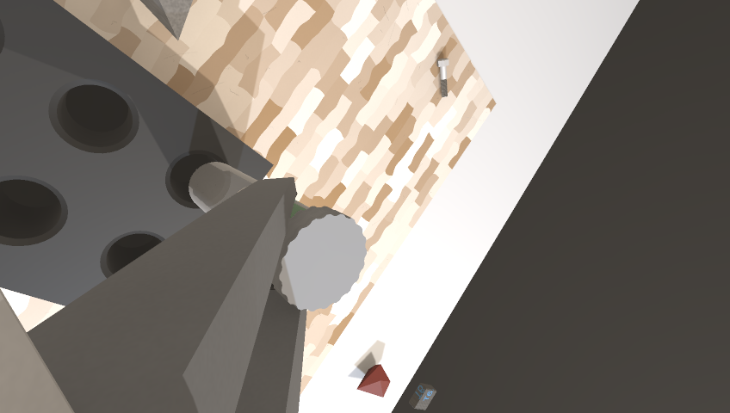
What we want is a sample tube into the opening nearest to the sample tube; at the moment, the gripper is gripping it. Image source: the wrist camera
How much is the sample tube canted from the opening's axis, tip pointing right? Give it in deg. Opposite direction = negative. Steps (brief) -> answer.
Tip at x=214, y=186
50 mm back along its center line: x=265, y=221
If it were straight, that would be at x=250, y=228
The difference has a component of 16.1 px right
At about 3.14 px/mm, that's 16.1 / 3.14 = 5.1 mm
Its back end leans asin(5.1 / 50) = 6° that way, so its tip points left
Answer: -6

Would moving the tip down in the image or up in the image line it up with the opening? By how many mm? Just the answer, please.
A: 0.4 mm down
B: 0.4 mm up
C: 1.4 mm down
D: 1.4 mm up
D

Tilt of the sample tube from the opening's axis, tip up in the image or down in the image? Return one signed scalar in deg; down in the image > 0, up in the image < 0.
1

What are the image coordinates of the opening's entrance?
x=199, y=180

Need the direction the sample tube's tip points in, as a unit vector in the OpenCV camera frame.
[-0.63, -0.27, 0.73]

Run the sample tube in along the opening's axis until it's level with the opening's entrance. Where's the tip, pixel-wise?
x=210, y=181
